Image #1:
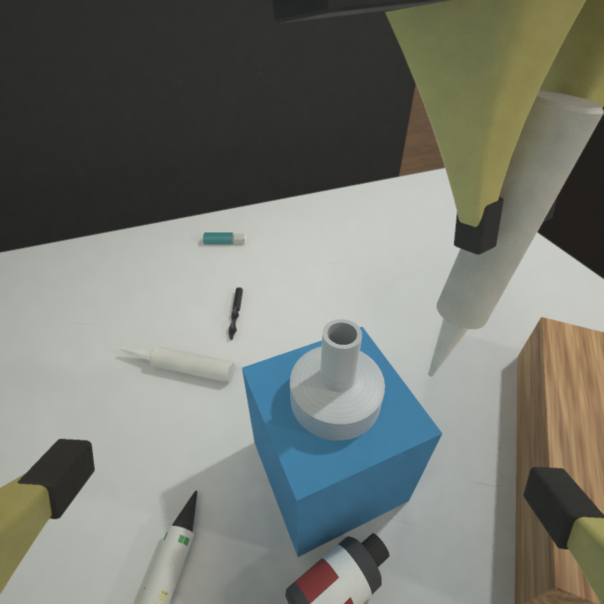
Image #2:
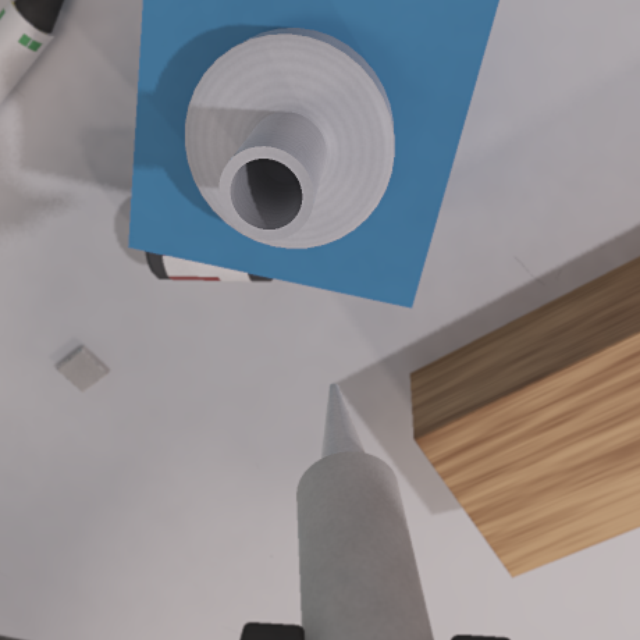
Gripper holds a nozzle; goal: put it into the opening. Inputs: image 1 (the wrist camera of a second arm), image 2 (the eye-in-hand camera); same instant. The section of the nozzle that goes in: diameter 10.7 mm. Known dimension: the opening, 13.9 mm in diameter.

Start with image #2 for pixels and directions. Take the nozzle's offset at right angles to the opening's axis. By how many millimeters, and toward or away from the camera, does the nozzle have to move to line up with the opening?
36.3 mm toward the camera.
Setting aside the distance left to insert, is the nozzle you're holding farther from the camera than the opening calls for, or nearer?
Farther
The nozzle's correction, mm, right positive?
-22.6 mm
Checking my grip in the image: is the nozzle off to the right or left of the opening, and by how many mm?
Right, 22.6 mm
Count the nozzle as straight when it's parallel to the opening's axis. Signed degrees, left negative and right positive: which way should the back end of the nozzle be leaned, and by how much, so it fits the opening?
-8°
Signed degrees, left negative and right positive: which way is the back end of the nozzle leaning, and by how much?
+8°
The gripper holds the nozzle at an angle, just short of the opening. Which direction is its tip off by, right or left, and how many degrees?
Left, 8 degrees
